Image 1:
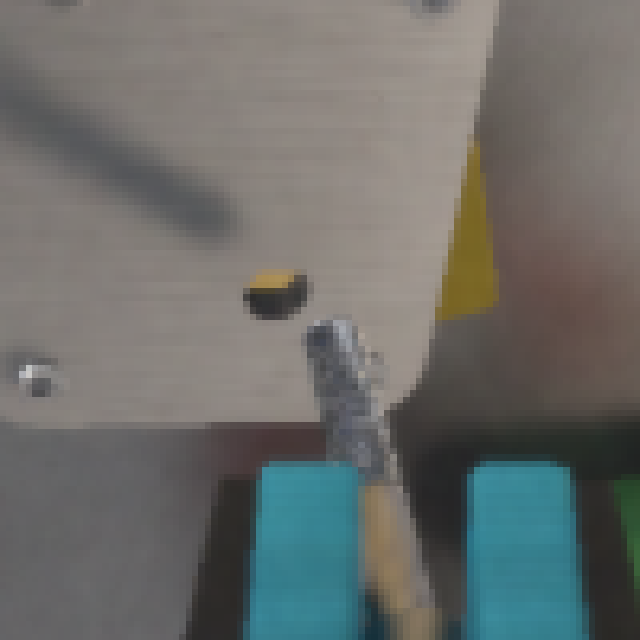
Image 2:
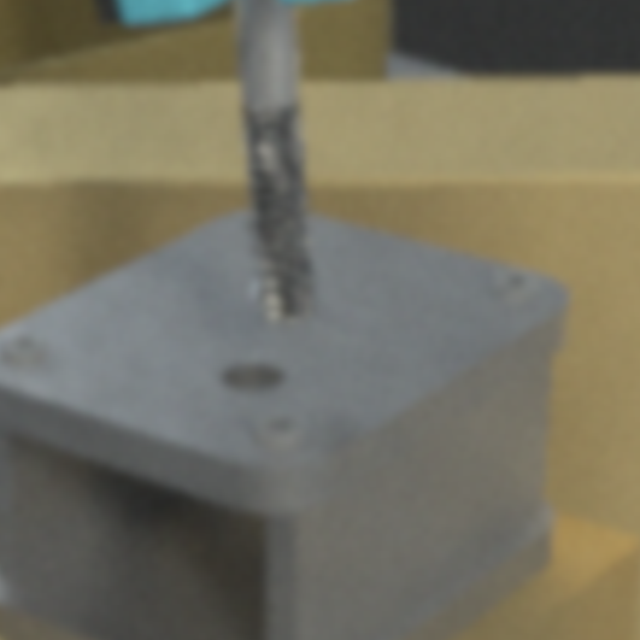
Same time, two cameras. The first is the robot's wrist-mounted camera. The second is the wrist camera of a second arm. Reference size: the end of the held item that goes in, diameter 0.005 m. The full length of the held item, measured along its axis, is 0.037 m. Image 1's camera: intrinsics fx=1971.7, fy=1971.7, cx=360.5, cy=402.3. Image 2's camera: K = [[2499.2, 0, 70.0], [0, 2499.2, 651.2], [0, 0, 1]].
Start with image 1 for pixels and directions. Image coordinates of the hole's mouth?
[277, 294]
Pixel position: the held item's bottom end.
[332, 337]
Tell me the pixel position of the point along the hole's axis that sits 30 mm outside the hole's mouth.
[354, 536]
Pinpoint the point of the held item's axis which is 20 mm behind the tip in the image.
[376, 513]
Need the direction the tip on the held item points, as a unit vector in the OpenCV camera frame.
[-0.17, -0.68, 0.72]
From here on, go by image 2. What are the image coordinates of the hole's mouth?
[253, 377]
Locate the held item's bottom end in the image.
[286, 313]
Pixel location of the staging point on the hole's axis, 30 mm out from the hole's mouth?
[251, 38]
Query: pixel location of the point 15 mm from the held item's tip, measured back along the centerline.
[274, 147]
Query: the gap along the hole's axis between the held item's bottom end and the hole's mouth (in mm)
7
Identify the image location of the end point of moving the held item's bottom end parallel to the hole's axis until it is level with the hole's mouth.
[286, 384]
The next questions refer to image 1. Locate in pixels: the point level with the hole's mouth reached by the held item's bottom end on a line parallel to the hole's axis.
[316, 289]
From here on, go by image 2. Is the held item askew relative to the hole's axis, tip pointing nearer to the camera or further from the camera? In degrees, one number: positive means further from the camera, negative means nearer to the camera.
2.0
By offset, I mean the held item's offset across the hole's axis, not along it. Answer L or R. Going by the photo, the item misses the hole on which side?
R
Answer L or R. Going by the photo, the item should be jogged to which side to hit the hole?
L
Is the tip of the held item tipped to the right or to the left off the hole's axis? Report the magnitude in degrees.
4.0° right
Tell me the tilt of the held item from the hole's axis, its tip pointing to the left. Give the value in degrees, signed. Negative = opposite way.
-4.0
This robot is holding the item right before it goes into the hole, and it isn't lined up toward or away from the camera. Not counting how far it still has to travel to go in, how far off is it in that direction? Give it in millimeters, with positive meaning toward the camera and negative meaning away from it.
+2 mm
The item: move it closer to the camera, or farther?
Farther
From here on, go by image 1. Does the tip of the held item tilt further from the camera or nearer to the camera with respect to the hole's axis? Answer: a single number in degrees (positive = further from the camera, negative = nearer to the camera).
-3.0
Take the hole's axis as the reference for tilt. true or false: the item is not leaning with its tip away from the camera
true
